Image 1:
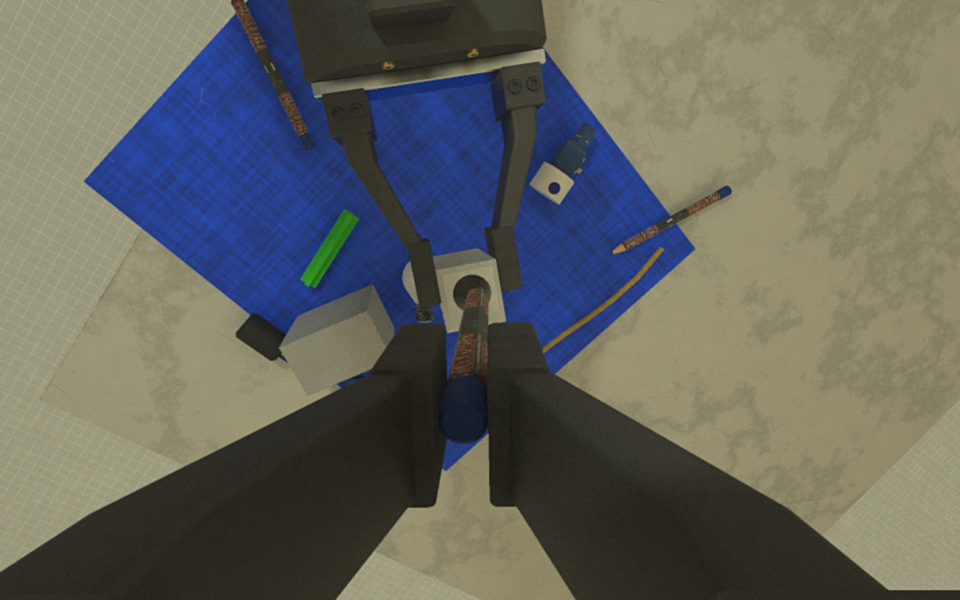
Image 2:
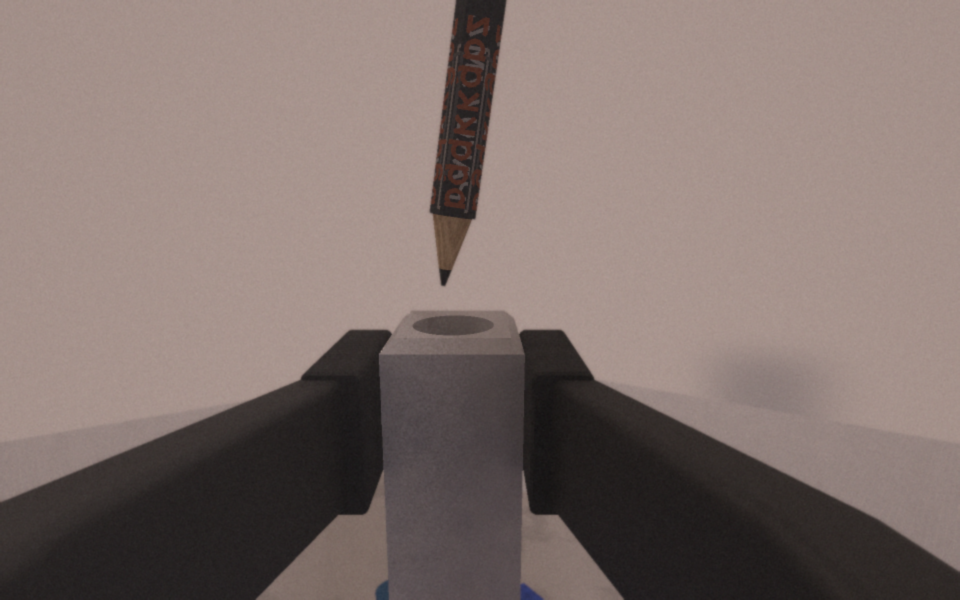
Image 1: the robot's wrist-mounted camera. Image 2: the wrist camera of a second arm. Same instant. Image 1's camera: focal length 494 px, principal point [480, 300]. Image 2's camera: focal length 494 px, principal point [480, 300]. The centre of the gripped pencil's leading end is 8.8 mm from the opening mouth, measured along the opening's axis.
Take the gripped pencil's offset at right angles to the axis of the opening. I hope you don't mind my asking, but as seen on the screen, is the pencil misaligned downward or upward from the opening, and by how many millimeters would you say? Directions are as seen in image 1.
Upward, 2.6 mm

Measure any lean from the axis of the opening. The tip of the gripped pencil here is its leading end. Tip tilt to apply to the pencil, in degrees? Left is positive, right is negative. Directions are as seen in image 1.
+8°

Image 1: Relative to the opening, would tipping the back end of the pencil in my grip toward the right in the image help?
Yes

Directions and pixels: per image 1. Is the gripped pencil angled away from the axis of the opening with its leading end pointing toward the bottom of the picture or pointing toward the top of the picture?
Up

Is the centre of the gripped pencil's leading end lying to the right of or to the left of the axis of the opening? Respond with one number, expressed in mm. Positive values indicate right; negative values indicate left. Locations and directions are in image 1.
1.5

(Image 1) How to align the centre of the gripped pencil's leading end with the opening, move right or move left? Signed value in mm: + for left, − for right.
1.5
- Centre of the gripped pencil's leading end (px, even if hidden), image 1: [477, 290]
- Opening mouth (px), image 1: [472, 293]
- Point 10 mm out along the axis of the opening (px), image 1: [474, 297]
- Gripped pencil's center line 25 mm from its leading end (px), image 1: [476, 303]
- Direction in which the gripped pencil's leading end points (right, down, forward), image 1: [0.02, -0.21, 0.98]
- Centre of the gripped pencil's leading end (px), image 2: [443, 285]
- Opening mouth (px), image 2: [453, 324]
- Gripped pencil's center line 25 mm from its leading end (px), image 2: [459, 160]
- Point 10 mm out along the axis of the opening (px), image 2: [452, 278]
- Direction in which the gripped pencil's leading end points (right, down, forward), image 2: [-0.14, 0.97, 0.18]
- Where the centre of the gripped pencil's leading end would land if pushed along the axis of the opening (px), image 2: [443, 327]
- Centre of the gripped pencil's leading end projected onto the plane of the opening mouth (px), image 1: [475, 287]

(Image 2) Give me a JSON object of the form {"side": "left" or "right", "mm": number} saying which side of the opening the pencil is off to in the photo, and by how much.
{"side": "left", "mm": 2.0}

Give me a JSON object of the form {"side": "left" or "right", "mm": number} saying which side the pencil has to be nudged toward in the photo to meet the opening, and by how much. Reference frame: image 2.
{"side": "right", "mm": 2.0}
